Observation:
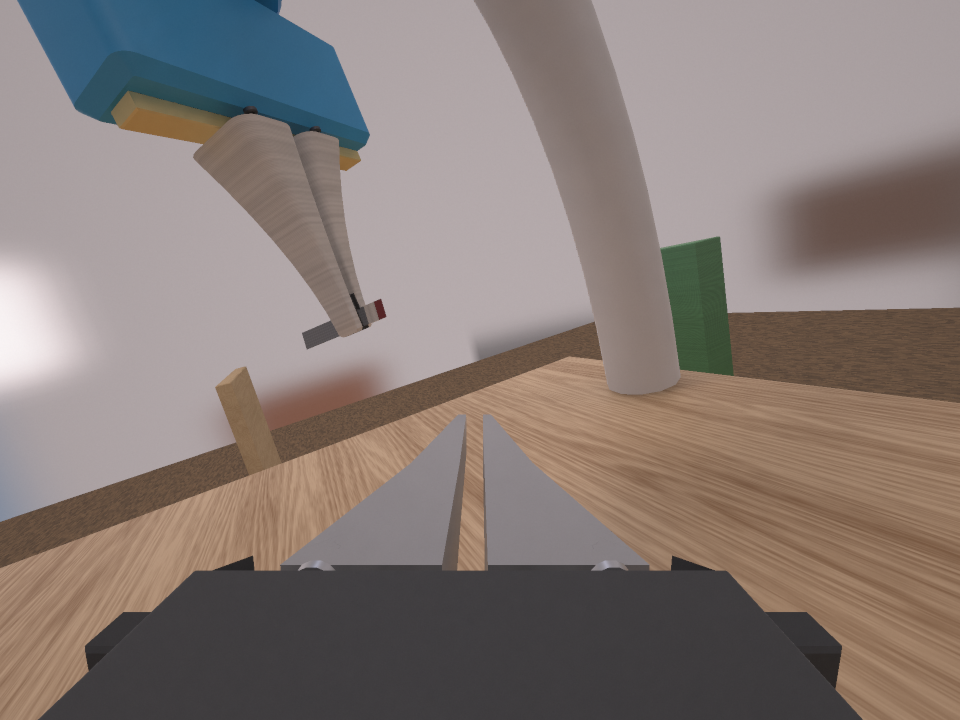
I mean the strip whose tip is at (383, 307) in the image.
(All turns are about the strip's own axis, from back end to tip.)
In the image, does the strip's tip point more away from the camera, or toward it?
toward
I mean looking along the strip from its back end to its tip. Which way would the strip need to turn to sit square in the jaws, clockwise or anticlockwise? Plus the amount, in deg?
13 degrees clockwise
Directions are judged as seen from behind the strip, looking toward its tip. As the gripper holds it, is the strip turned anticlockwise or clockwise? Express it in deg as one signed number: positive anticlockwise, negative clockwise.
13
